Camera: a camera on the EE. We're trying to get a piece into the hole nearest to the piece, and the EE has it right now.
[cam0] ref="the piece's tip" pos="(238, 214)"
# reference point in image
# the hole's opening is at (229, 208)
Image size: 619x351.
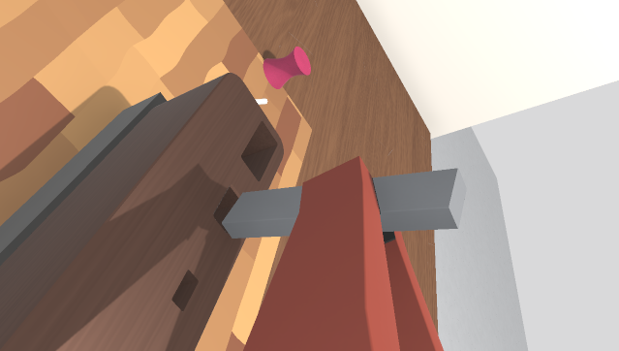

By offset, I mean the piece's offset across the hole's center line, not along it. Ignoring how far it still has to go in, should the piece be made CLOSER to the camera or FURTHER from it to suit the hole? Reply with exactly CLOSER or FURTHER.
CLOSER
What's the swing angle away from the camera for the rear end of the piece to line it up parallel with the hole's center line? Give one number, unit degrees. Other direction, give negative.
+6.4
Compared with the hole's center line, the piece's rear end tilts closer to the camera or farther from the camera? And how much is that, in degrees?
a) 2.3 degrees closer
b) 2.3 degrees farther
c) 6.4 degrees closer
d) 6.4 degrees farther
c
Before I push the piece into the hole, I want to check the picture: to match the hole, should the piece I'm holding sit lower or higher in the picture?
higher
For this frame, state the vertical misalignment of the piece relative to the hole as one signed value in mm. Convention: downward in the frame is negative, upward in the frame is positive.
-3.6 mm
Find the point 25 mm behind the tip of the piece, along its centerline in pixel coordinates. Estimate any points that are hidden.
(287, 211)
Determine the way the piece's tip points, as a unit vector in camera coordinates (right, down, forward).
[-0.82, 0.17, 0.55]
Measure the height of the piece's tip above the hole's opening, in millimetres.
1.9
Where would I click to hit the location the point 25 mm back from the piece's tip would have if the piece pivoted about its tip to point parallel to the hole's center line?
(289, 199)
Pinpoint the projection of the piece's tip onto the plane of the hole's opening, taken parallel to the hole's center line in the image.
(234, 216)
